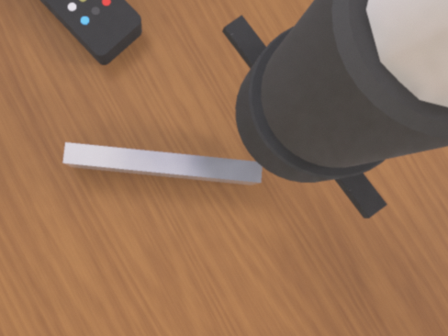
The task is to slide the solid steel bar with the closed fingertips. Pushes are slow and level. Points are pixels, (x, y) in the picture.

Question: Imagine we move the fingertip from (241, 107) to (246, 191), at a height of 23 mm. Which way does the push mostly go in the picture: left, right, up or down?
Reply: down

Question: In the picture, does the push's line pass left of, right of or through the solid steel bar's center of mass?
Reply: Right of it

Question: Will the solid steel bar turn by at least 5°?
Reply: Yes.
